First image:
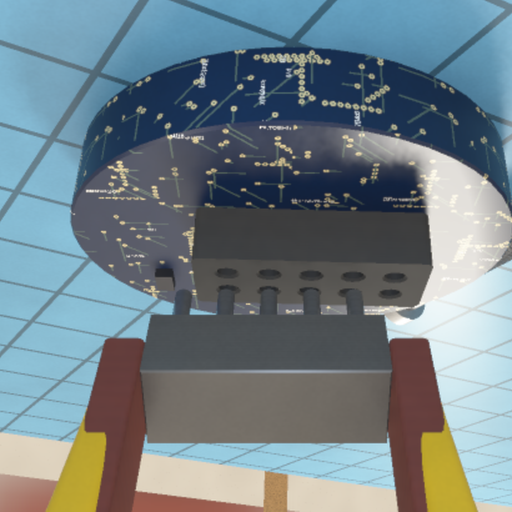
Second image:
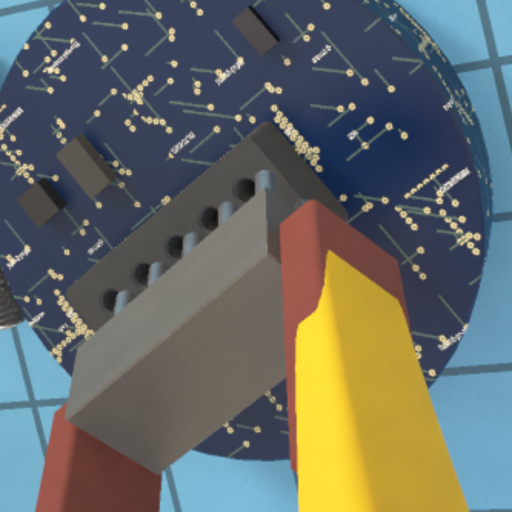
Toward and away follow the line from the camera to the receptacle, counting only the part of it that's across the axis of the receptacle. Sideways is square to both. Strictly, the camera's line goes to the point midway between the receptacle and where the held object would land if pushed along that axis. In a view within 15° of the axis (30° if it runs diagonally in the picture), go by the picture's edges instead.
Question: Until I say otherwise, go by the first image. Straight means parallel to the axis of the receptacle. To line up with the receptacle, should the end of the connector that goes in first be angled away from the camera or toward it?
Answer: toward
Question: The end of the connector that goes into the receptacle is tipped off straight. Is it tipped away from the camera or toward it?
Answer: away
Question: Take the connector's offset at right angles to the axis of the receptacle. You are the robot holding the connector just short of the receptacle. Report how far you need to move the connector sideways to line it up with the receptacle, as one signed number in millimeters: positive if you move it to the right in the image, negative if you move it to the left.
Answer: +7.8 mm
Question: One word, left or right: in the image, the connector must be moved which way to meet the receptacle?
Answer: right
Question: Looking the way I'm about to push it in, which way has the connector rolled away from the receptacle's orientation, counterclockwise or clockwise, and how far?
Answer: Counterclockwise, 2°.
